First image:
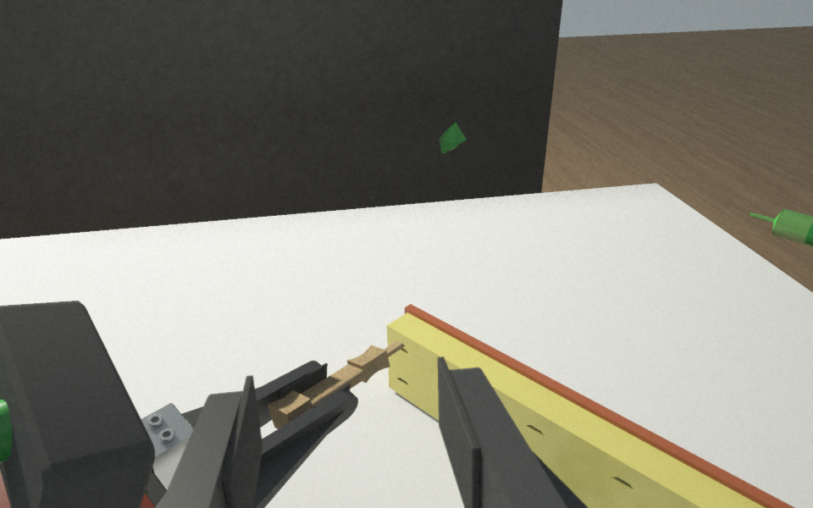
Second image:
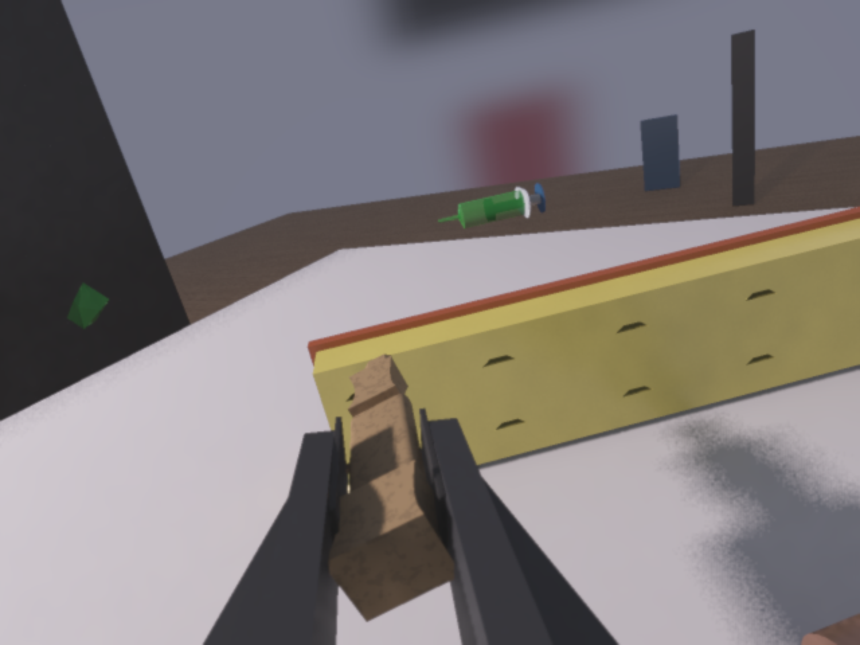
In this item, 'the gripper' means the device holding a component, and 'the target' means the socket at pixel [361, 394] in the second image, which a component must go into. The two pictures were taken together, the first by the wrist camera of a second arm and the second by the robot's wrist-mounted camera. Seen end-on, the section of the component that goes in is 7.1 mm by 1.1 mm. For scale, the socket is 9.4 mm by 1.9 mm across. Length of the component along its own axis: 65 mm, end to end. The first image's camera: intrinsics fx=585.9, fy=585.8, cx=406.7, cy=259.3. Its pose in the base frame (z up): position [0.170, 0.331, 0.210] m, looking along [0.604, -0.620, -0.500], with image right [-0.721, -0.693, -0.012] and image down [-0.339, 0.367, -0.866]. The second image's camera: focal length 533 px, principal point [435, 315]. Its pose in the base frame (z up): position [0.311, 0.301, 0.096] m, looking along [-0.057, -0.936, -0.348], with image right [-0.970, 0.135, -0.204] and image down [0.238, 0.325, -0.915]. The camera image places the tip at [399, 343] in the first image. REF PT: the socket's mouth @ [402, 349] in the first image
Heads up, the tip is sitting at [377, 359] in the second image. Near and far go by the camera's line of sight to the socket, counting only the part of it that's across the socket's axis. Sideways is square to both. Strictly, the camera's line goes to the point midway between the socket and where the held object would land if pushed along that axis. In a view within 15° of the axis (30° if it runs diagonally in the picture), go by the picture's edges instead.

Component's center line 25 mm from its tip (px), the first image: [358, 370]
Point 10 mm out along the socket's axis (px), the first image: [387, 359]
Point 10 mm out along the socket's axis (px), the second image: [362, 413]
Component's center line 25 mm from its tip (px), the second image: [381, 411]
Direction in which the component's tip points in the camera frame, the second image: [-0.13, -0.33, 0.94]
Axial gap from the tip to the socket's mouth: 8.6 mm
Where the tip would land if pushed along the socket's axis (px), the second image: [376, 345]
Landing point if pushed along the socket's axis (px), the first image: [412, 334]
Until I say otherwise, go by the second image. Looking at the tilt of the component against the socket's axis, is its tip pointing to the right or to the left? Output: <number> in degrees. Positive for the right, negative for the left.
0
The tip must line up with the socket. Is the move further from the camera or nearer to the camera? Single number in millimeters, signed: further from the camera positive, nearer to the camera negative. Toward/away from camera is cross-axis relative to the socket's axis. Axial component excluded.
13.5
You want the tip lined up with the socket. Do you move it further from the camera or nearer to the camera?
Further
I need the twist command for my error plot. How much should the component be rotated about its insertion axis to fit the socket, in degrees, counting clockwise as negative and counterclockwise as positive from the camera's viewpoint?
-14°
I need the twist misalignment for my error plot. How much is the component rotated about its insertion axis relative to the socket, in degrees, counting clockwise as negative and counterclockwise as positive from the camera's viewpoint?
14°
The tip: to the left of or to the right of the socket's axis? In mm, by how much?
4.2 mm right
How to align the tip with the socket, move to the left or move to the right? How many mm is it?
4.2 mm left
